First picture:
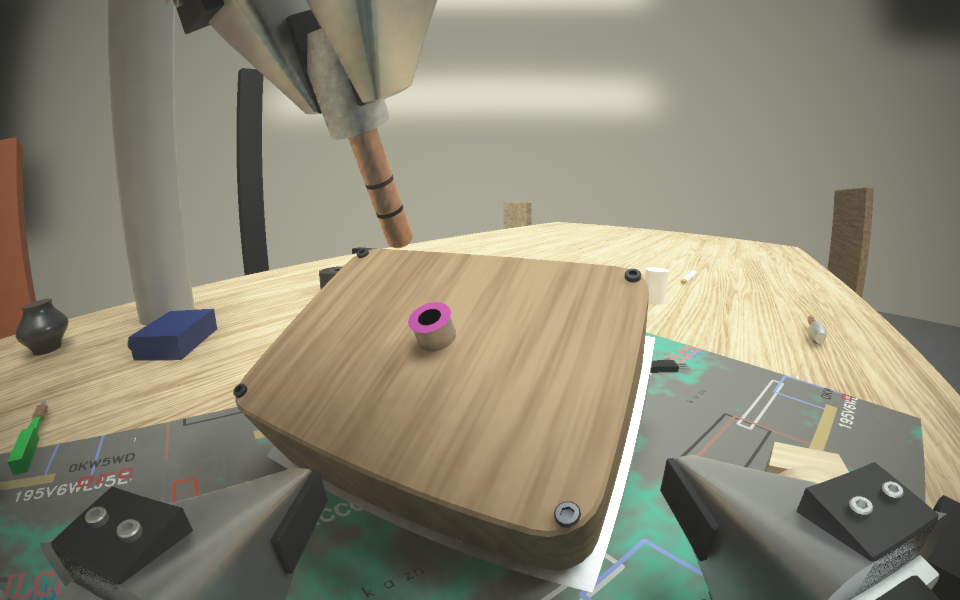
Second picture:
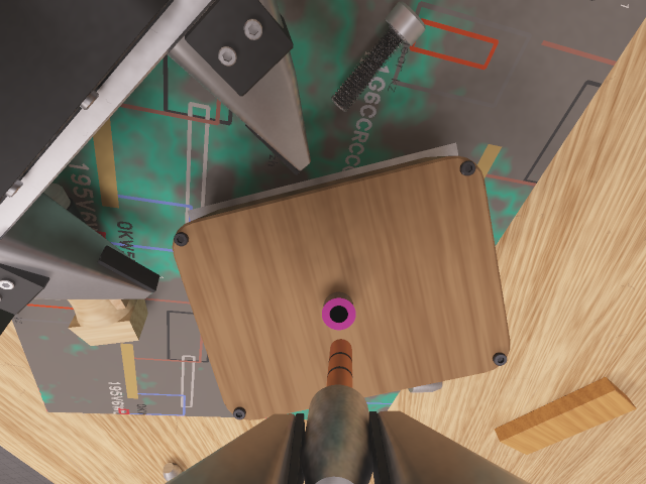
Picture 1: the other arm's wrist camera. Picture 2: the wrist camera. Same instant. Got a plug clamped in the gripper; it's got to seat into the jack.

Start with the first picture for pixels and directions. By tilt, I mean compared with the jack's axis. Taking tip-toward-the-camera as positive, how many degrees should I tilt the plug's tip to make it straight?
3 degrees

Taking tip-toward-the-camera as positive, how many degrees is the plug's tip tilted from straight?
-3 degrees

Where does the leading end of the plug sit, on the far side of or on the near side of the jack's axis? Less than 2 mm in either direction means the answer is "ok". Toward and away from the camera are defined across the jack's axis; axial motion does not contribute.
ok
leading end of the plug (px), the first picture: (401, 242)
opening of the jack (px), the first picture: (429, 317)
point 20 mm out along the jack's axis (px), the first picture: (406, 257)
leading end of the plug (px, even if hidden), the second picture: (341, 347)
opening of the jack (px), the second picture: (338, 314)
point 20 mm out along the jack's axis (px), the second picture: (339, 340)
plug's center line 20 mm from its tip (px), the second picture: (339, 385)
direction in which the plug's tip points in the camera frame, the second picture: [0.06, -0.19, 0.98]
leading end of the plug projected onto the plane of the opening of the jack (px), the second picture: (339, 315)
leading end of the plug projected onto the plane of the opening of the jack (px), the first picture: (429, 316)
